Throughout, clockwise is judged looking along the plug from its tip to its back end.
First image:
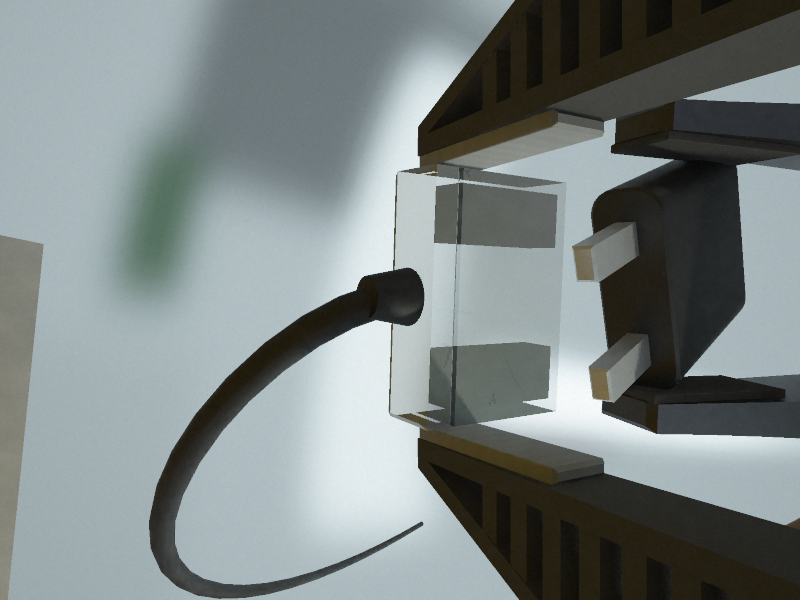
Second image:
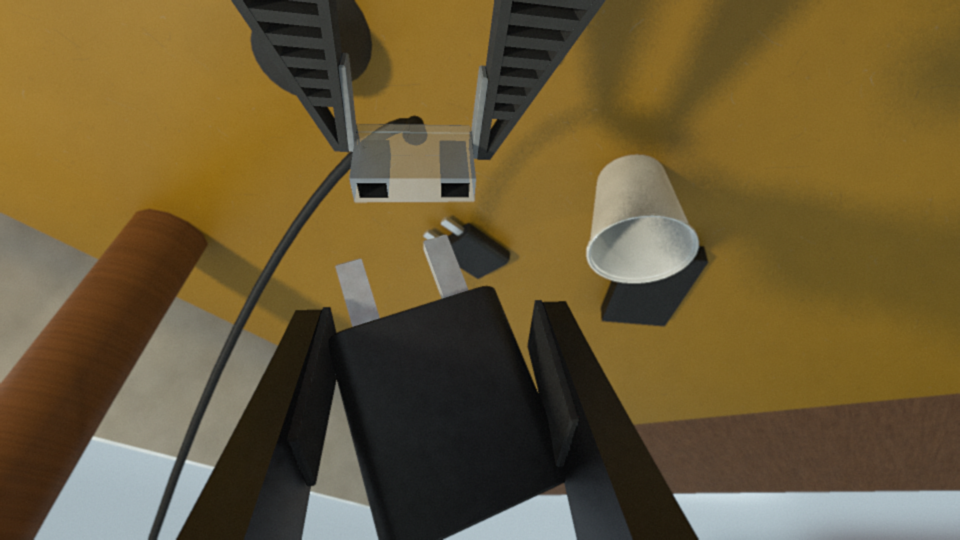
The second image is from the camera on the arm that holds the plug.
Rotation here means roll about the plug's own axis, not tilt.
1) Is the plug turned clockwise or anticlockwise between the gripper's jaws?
anticlockwise

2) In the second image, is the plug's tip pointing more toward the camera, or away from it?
away
